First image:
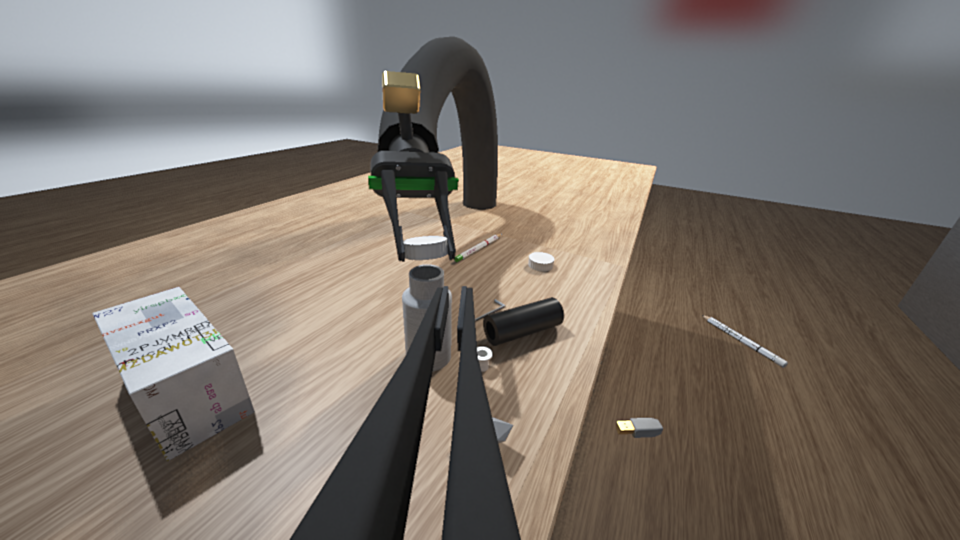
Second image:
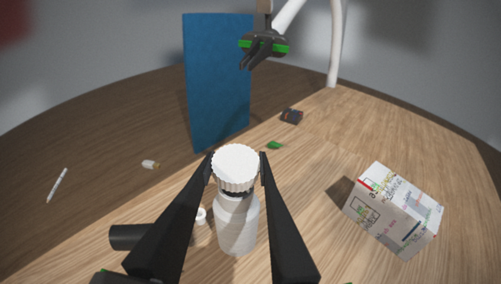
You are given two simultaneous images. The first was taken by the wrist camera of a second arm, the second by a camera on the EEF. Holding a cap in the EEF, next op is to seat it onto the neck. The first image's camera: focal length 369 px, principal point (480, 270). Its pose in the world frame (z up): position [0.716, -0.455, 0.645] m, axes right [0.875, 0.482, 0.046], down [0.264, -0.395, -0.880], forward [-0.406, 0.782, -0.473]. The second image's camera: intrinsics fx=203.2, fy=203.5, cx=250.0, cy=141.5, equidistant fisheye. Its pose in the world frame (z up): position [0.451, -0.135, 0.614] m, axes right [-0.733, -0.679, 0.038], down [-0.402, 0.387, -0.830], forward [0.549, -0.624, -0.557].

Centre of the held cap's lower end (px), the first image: (426, 255)
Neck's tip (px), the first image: (426, 272)
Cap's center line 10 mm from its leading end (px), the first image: (425, 244)
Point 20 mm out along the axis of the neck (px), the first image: (425, 252)
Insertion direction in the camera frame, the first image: [-0.05, 0.88, 0.47]
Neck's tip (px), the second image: (236, 186)
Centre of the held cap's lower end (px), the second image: (235, 172)
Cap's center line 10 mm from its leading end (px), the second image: (235, 165)
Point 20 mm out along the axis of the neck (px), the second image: (235, 169)
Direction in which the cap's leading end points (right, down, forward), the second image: [-0.08, 0.67, 0.74]
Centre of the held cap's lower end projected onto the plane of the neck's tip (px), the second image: (235, 186)
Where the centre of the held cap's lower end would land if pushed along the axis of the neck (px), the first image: (426, 272)

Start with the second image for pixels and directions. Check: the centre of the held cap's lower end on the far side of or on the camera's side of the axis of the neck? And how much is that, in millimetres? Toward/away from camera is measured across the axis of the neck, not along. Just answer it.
0.2 mm to the far side

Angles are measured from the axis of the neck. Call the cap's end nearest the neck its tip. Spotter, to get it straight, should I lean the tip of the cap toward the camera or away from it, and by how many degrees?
Toward the camera, 14°

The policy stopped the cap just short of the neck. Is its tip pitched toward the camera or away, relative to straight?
Its tip is pitched away from the camera.
